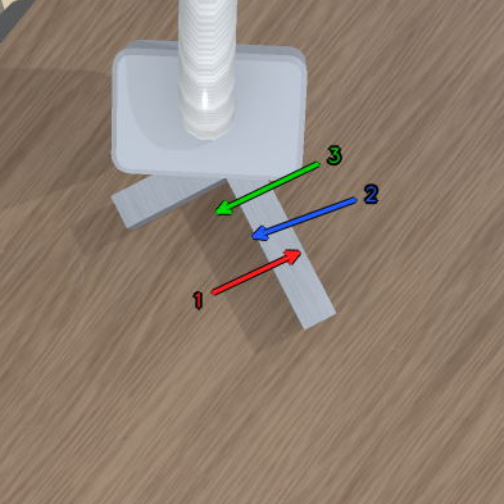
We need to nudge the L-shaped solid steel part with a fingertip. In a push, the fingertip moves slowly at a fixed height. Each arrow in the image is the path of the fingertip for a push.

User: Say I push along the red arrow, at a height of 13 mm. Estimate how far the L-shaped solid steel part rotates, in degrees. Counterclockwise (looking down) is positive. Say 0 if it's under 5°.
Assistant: 26
